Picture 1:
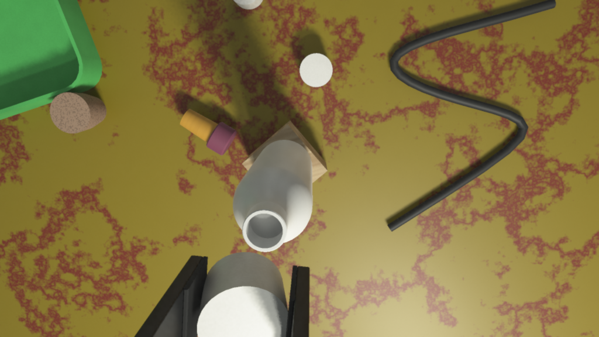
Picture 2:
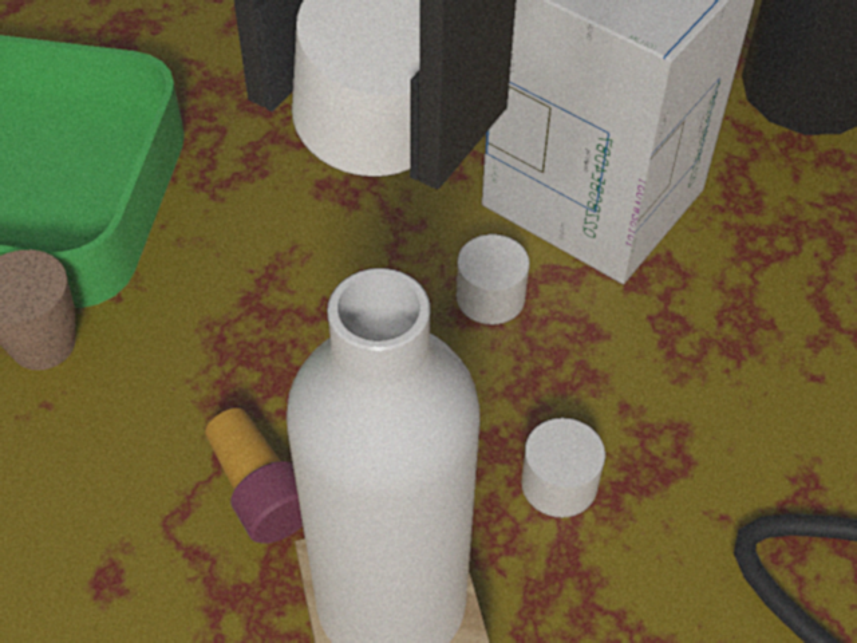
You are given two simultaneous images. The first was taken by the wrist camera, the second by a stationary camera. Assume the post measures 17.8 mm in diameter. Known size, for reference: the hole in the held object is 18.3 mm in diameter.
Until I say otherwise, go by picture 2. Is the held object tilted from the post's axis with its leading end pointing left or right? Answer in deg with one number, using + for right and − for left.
-7
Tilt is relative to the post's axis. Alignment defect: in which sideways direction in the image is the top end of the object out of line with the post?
Right
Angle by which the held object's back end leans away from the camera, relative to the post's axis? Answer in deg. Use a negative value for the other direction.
-7
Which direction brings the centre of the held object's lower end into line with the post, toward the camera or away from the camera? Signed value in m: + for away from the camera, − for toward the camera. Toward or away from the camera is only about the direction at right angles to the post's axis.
-0.001
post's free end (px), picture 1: (264, 231)
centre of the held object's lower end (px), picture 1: (243, 287)
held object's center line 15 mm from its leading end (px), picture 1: (244, 319)
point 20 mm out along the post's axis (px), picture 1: (257, 251)
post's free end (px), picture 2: (378, 307)
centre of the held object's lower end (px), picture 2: (368, 114)
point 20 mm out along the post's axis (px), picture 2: (375, 234)
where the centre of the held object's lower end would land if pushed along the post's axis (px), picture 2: (377, 303)
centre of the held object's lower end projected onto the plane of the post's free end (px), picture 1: (262, 229)
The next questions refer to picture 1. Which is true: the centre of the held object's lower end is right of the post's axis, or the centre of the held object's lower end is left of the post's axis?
left
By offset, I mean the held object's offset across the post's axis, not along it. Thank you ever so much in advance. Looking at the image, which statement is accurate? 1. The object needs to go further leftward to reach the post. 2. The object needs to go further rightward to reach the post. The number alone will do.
2
